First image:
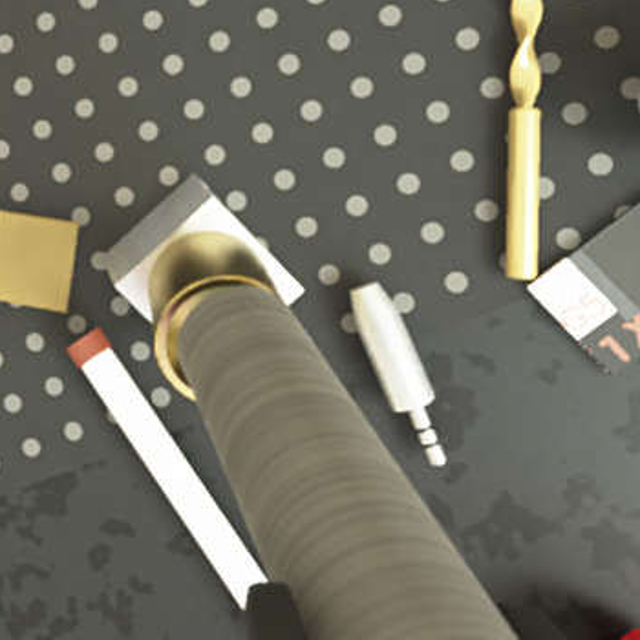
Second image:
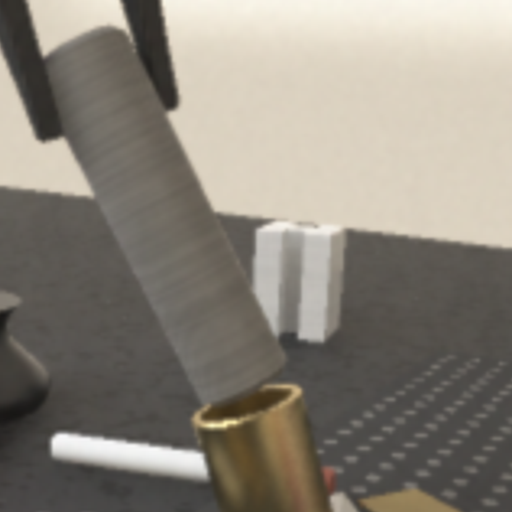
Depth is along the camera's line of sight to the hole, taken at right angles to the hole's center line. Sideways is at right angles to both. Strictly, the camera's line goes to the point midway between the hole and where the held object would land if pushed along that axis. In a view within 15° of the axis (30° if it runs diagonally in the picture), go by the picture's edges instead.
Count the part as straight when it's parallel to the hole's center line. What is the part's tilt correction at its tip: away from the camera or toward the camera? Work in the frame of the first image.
The tip needs 10° away from the camera.
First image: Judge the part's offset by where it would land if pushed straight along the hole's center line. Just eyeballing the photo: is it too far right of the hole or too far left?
It's too far right.
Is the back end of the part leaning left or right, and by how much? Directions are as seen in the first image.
Right, 5°
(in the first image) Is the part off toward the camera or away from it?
toward
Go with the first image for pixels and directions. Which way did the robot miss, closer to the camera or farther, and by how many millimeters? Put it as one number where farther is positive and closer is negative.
-3.3 mm
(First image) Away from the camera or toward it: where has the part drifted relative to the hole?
Toward it
